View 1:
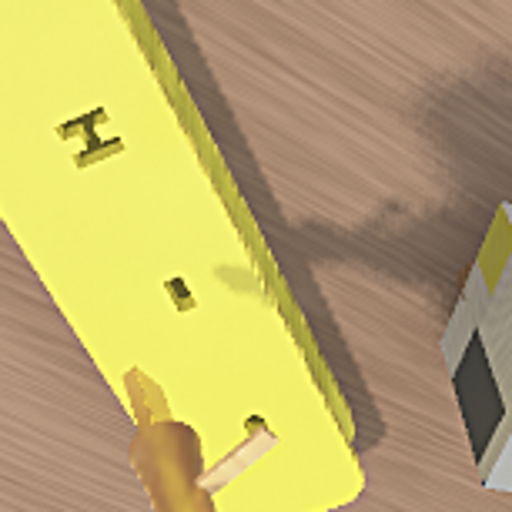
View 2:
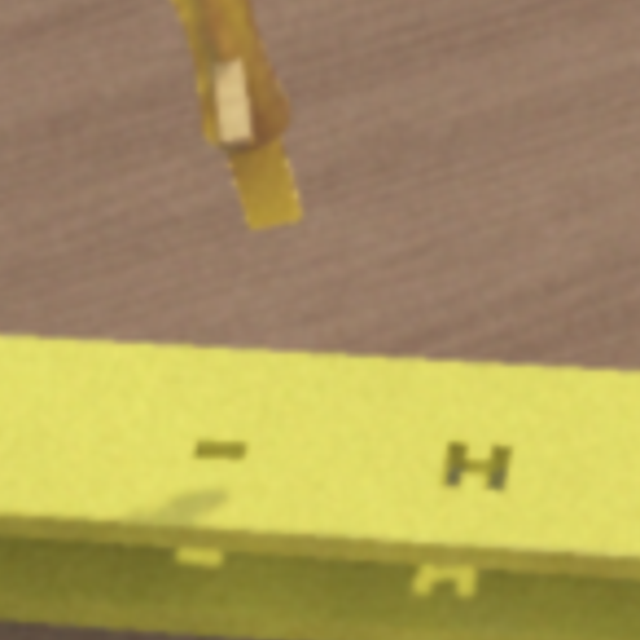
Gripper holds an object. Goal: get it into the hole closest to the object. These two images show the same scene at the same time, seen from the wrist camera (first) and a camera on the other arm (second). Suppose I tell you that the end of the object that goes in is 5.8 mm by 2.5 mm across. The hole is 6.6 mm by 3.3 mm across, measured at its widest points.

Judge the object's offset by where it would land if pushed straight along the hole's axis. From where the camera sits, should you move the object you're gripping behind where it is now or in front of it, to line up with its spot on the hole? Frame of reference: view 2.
Behind
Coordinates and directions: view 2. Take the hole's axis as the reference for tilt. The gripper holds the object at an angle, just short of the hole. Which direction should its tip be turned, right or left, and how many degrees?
Left, 6 degrees
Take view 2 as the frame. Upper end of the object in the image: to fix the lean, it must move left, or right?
right
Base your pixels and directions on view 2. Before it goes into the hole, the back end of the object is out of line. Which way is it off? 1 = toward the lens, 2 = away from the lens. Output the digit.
1
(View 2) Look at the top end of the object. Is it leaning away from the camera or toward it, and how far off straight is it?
Toward the camera, 11 degrees
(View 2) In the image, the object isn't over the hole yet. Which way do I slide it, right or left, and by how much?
Left, 10.0 mm
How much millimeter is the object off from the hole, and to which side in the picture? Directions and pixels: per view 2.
10.0 mm to the right
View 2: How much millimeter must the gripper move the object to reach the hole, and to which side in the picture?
10.0 mm to the left
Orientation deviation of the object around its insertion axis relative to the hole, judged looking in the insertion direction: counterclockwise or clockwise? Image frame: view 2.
counterclockwise
